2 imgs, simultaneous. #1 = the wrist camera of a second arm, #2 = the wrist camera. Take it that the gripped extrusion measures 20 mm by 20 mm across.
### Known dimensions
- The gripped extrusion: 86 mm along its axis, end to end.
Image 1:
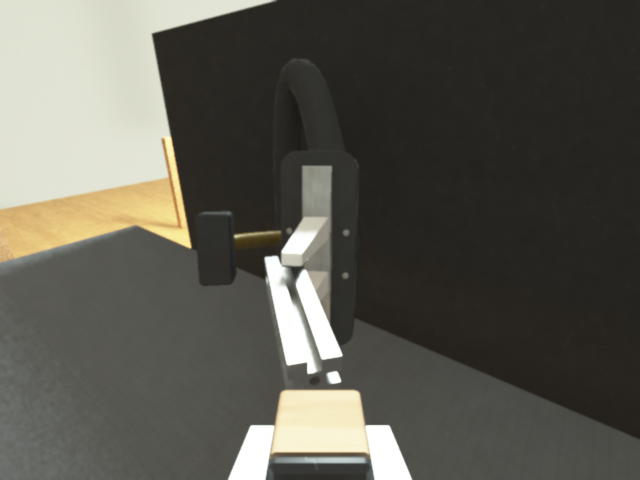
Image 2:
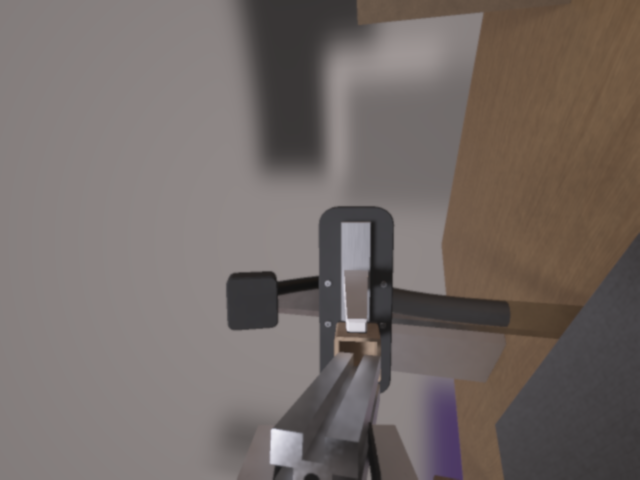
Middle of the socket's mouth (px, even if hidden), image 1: (320, 423)
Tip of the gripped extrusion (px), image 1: (314, 381)
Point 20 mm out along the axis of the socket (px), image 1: (320, 380)
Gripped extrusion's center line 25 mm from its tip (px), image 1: (301, 337)
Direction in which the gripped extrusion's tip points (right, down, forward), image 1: [0.24, 0.39, -0.89]
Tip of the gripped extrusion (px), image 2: (358, 375)
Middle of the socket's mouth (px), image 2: (357, 359)
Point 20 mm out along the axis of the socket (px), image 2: (358, 379)
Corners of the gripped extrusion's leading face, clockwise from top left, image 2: (338, 352), (380, 355), (379, 400), (337, 395)
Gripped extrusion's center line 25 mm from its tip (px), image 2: (351, 393)
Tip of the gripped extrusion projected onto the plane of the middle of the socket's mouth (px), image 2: (357, 356)
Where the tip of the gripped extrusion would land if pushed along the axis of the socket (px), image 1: (314, 423)
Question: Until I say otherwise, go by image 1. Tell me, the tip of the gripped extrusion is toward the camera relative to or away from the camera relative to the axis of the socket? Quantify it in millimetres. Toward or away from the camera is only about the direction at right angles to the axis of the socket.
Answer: 0 mm
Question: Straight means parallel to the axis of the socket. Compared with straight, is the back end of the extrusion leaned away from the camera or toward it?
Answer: Toward the camera
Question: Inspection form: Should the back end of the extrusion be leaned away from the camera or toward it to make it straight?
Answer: The back end should be leaned 8° away from the camera.
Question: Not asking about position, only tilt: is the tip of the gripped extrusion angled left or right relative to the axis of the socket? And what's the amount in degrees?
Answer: 14° right
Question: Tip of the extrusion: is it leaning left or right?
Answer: Right.
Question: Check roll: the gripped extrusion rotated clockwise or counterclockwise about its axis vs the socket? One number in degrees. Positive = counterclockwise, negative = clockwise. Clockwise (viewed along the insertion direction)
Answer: 0
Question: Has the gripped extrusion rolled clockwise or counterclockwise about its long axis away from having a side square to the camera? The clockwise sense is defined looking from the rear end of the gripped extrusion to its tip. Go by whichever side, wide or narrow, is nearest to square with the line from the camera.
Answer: Counterclockwise
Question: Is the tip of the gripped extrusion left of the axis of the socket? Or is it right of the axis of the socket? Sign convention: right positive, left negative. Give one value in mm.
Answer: -2
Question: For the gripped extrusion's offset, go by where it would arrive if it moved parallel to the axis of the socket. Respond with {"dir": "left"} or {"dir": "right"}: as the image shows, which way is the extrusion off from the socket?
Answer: {"dir": "left"}
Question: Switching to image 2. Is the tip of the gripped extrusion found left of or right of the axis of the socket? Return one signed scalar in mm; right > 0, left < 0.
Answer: 0
